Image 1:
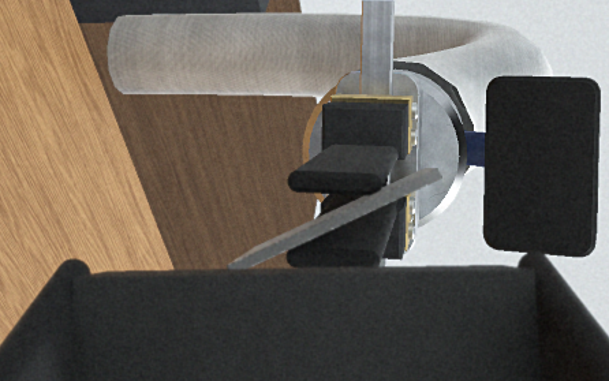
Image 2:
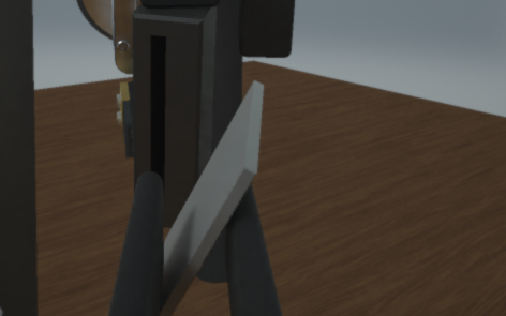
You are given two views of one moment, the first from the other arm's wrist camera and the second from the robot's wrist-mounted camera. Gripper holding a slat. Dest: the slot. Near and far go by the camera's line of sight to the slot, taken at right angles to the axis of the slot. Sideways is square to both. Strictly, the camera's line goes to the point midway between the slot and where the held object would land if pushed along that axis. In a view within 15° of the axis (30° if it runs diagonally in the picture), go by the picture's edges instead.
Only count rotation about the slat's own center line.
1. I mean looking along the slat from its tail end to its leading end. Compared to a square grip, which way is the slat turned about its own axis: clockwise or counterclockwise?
clockwise
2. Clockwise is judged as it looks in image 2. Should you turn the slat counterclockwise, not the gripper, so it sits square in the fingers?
yes
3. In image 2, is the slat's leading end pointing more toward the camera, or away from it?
away
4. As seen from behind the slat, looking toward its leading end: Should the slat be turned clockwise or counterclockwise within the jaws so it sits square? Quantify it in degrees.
26.5° counterclockwise
